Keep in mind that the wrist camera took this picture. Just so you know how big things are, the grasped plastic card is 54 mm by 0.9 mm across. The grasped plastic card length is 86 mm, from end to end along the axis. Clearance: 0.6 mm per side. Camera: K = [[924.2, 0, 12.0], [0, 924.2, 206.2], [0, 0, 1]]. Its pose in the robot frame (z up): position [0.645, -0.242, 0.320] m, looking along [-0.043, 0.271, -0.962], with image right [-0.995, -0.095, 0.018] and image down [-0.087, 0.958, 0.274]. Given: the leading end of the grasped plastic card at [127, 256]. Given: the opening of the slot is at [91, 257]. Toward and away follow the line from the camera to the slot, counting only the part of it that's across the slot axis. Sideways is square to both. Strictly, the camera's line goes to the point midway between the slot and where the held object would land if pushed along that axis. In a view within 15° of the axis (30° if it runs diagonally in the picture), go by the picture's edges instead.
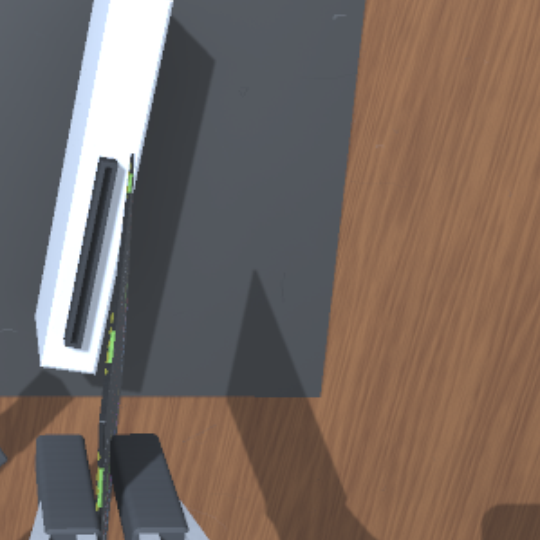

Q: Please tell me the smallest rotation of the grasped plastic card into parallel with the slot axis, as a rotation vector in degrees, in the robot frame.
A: [15, -9, 0]

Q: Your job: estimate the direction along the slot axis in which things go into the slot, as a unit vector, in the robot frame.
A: [0.00, 0.00, -1.00]

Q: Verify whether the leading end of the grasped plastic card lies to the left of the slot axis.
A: No

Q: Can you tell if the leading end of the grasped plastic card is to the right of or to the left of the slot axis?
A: Right

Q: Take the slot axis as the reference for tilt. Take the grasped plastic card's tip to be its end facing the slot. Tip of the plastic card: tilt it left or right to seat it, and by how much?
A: Left by 14°

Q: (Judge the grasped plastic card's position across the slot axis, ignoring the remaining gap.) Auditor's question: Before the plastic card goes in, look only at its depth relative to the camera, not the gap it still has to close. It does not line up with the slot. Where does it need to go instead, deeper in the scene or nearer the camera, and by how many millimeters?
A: Deeper in the scene, 16 mm

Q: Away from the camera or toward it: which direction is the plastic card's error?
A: Toward the camera.

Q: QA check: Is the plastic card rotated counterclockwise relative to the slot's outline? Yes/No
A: Yes

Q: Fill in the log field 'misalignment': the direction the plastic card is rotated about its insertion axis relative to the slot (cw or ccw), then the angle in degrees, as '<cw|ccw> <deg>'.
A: ccw 10

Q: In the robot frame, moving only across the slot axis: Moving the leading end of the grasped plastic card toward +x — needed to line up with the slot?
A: Yes

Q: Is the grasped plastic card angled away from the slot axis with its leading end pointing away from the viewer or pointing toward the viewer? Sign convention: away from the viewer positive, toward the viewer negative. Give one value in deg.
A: -9

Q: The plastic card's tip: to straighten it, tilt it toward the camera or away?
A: Away, by 9°.
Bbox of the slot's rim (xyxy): [70, 167, 112, 342]
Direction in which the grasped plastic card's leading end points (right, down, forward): [0.16, -0.49, 0.86]
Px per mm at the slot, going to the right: 3.4
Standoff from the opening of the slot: 51 mm
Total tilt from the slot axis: 17°
